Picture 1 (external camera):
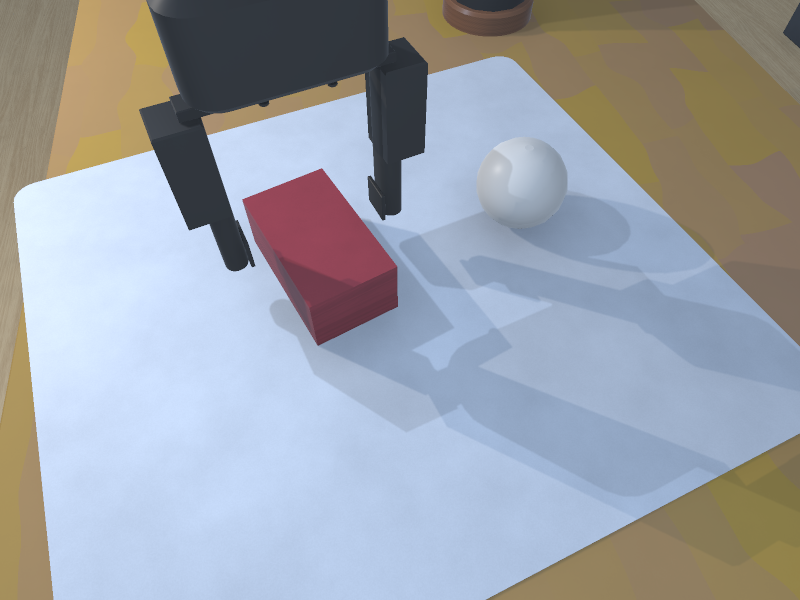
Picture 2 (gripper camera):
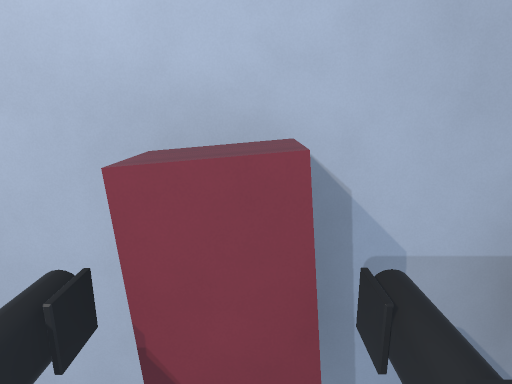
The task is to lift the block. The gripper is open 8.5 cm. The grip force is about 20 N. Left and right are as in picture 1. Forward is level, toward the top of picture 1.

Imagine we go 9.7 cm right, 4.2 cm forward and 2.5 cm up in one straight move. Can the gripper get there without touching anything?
No
